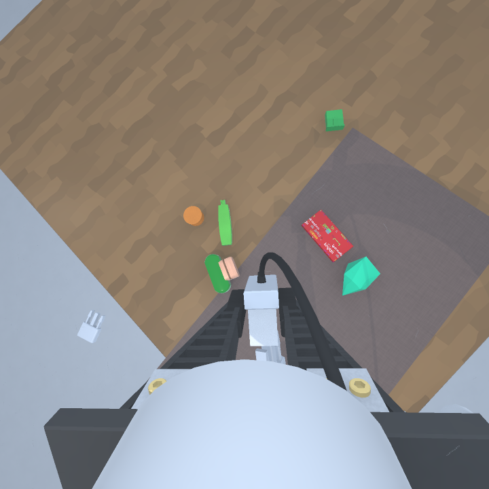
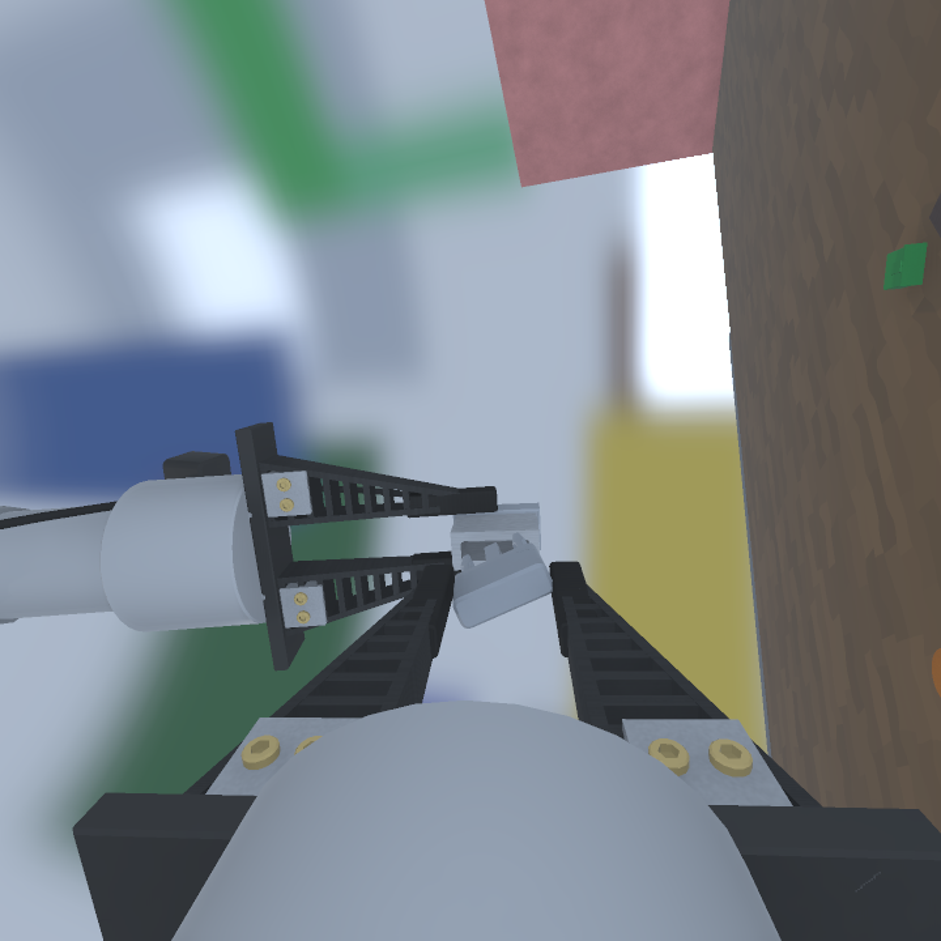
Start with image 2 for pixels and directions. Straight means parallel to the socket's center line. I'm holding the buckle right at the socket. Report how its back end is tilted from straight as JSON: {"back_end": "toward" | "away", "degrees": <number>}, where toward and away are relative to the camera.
{"back_end": "toward", "degrees": 5}
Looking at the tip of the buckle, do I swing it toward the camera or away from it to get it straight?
Toward
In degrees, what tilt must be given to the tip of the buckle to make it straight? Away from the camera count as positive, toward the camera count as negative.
-5°
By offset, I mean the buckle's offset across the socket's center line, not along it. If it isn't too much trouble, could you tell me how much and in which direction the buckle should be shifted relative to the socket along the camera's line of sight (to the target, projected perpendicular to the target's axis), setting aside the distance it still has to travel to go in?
1.2 mm away from the camera
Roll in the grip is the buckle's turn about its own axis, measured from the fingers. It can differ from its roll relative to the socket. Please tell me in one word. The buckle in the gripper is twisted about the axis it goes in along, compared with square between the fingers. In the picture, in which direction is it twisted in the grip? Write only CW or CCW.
CCW
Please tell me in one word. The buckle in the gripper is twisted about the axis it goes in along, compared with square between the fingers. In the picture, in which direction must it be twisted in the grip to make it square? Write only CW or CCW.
CW
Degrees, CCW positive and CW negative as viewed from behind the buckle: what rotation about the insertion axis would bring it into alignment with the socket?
-21°
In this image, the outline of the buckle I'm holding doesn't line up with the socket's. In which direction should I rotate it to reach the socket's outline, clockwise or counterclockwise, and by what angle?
Clockwise, 21°.
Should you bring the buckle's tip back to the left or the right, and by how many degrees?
The right, 5°
